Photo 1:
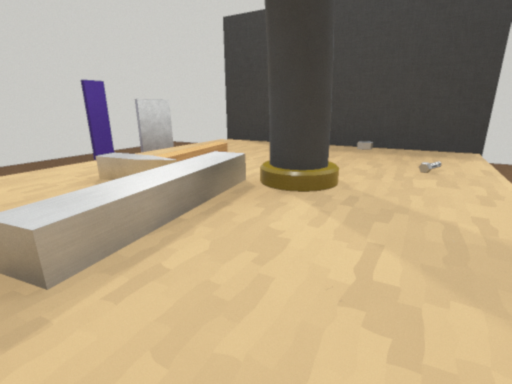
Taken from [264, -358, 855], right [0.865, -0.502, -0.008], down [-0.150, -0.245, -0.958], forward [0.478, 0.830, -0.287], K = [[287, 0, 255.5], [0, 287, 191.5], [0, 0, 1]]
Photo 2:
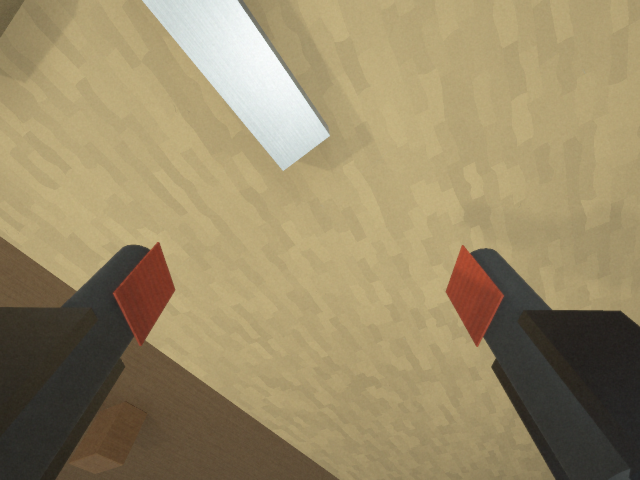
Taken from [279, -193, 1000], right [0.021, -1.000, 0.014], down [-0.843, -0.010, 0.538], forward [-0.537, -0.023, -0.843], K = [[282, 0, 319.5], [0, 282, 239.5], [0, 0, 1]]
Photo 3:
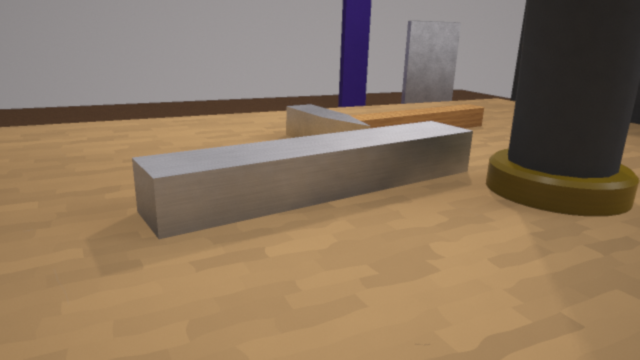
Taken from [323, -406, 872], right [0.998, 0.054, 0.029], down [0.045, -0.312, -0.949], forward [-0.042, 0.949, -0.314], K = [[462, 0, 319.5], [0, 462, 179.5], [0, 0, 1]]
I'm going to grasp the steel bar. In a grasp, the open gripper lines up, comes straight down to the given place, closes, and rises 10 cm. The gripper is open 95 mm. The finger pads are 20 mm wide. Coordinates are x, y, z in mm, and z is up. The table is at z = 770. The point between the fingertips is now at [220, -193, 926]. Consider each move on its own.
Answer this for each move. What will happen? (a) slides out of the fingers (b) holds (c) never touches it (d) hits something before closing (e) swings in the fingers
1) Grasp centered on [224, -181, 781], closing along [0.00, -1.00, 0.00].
a
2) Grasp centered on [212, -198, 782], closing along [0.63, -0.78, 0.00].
c
